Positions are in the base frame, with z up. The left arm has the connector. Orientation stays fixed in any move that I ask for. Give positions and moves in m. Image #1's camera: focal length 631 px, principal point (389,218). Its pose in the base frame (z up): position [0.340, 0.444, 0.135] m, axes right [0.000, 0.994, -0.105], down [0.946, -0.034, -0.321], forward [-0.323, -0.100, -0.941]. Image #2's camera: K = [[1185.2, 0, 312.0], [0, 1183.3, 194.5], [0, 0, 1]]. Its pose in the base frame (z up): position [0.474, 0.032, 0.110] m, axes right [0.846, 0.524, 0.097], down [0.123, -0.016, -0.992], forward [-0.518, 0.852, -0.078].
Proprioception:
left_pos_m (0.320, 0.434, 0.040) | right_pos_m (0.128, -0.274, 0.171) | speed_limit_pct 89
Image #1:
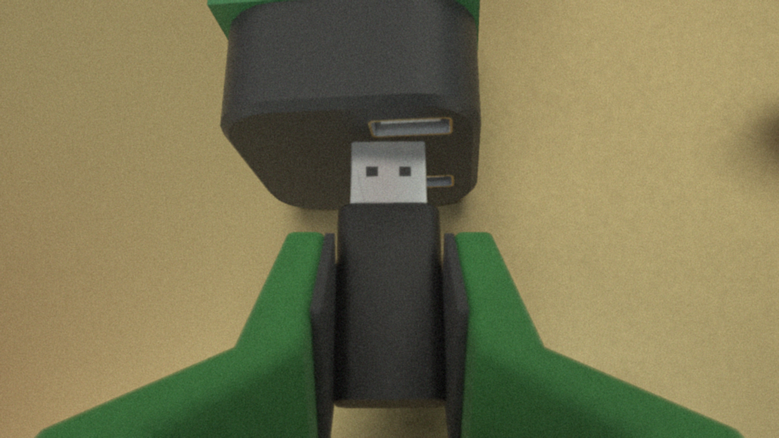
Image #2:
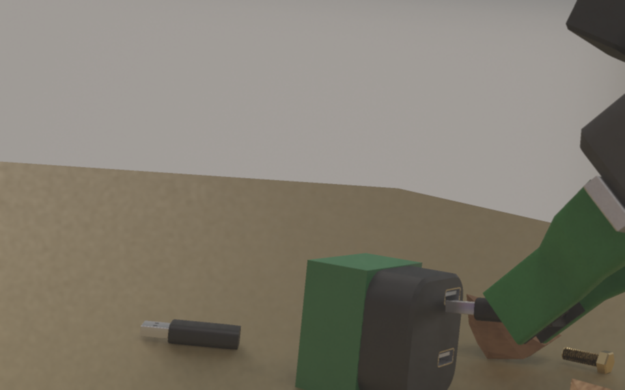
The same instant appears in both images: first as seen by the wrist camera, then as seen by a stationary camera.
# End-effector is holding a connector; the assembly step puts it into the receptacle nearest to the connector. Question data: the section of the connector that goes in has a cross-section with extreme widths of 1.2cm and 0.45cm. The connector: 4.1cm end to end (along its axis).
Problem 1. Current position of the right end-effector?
(0.128, -0.274, 0.171)

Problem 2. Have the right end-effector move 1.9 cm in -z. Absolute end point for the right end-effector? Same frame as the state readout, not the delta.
(0.128, -0.274, 0.152)

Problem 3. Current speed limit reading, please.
89%
